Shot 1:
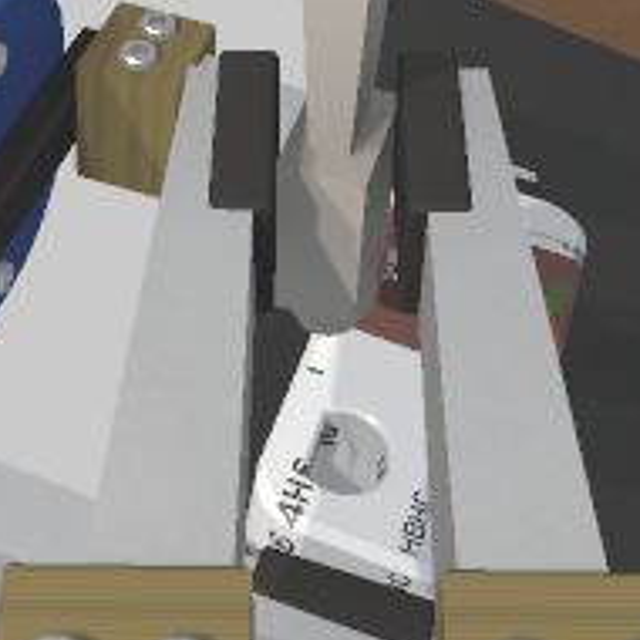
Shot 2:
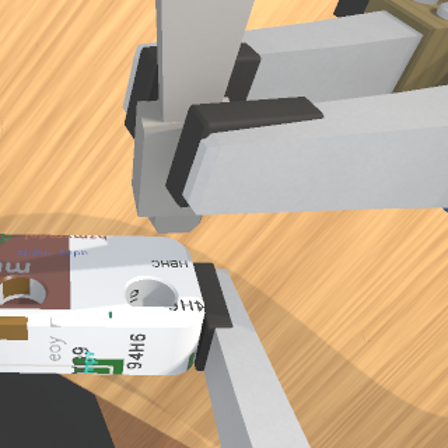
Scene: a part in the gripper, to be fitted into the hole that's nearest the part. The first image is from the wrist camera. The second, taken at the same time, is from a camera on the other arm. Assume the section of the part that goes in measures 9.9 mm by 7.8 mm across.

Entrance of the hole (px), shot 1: (344, 449)
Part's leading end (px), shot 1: (326, 311)
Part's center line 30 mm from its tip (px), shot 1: (343, 86)
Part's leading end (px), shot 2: (172, 225)
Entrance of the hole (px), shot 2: (150, 294)
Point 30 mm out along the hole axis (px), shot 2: (166, 176)
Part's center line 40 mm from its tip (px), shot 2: (199, 25)
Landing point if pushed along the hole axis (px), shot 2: (159, 312)
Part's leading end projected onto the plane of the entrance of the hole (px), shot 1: (296, 440)
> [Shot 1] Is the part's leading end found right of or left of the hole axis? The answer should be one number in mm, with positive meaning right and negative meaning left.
-6
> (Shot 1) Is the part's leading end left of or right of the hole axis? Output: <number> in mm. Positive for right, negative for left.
-6
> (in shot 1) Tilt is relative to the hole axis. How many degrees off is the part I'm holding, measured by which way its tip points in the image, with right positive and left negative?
7°
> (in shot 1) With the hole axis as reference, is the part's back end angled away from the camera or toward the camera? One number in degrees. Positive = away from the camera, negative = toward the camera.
3
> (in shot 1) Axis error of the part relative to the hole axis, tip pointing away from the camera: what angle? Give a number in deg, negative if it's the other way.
-3
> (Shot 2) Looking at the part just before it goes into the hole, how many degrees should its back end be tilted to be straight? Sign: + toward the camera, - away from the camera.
-7°
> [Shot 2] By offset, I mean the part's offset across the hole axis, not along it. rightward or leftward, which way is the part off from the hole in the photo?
rightward
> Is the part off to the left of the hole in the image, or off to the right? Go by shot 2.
It's off to the right.
